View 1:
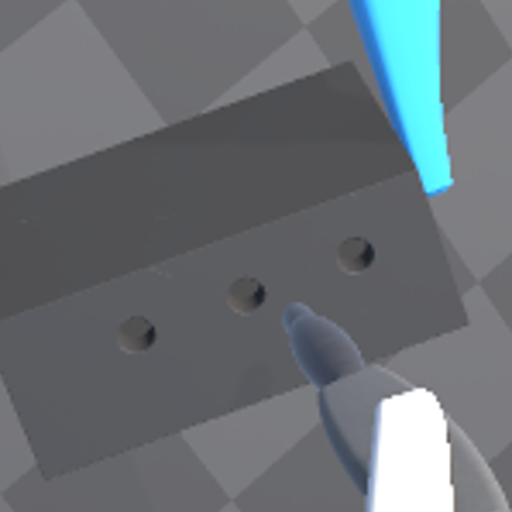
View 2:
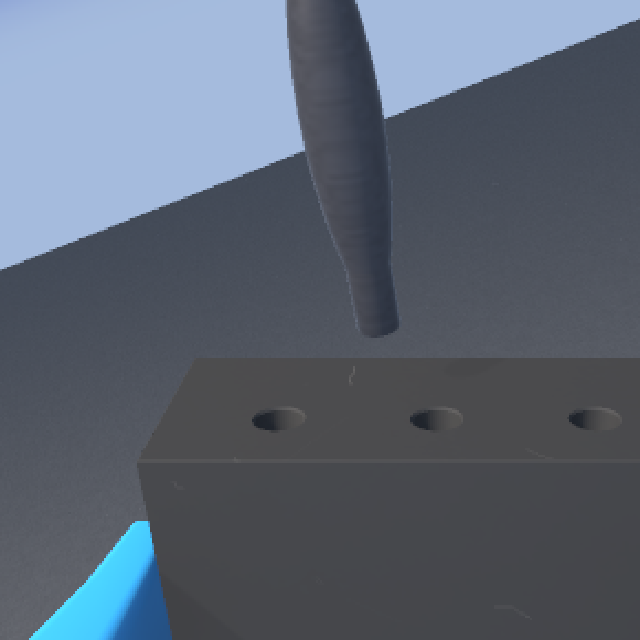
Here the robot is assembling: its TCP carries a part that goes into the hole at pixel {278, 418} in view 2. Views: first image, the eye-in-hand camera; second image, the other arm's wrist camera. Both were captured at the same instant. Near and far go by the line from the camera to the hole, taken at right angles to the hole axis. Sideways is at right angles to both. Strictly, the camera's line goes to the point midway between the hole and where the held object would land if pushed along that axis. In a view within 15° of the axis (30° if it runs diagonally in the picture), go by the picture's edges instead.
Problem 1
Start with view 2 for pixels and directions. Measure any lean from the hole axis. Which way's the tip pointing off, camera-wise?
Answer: Away from the camera.
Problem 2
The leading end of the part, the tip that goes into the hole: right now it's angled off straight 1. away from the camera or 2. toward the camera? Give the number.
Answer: 1
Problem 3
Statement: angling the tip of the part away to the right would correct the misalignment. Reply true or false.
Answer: false
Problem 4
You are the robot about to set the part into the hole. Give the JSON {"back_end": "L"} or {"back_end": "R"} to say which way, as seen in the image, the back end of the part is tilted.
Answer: {"back_end": "L"}
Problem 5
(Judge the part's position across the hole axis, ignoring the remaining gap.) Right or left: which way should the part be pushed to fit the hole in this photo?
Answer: It should be pushed to the left.
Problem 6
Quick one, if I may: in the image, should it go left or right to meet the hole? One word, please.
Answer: left
